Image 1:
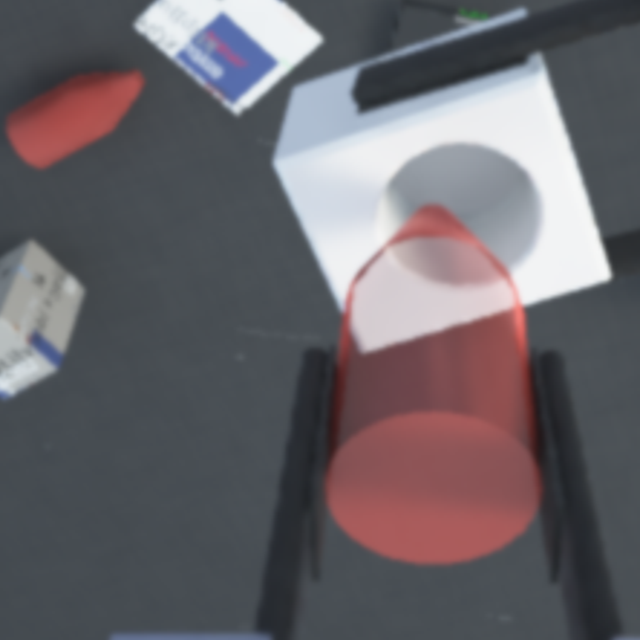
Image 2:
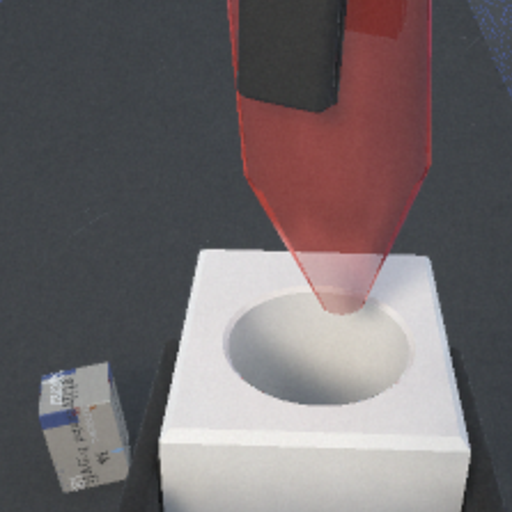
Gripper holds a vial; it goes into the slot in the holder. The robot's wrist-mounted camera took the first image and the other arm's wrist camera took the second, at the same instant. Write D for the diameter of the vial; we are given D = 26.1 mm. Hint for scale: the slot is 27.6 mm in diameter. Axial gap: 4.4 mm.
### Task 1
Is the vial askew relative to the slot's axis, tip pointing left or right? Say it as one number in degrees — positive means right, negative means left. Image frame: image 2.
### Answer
+5
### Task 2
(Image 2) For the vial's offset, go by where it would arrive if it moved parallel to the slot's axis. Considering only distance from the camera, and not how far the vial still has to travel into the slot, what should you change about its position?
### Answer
Move it closer to the camera
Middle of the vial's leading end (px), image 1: [432, 219]
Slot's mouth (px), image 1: [459, 218]
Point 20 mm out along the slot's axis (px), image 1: [463, 280]
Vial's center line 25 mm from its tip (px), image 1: [432, 316]
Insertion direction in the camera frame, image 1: [0.00, -0.45, 0.90]
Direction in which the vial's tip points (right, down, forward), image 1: [0.01, -0.53, 0.85]
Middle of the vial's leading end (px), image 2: [342, 302]
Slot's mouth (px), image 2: [319, 339]
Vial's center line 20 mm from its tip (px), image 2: [337, 185]
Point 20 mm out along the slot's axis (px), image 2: [324, 227]
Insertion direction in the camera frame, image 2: [-0.03, 0.87, 0.49]
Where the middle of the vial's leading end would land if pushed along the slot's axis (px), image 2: [341, 325]
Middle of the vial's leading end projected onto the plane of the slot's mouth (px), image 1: [432, 207]
